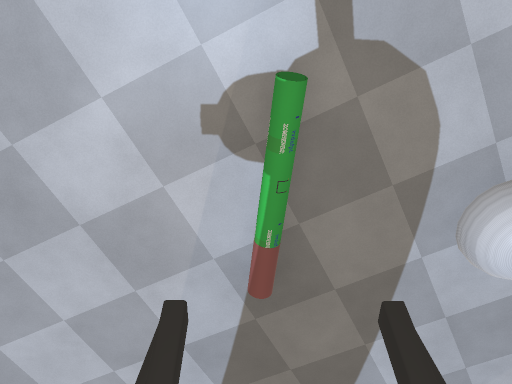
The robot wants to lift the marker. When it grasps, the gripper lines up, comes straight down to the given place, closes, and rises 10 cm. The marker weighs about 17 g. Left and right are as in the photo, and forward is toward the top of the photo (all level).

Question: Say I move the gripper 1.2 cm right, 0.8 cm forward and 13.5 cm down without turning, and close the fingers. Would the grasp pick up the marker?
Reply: Yes.

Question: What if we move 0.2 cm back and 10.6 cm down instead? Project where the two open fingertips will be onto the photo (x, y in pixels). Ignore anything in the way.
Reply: [214, 149] and [323, 150]

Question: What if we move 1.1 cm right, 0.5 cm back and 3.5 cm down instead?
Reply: [233, 246] and [384, 246]

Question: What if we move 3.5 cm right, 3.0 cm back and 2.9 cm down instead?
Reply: [301, 312] and [445, 312]
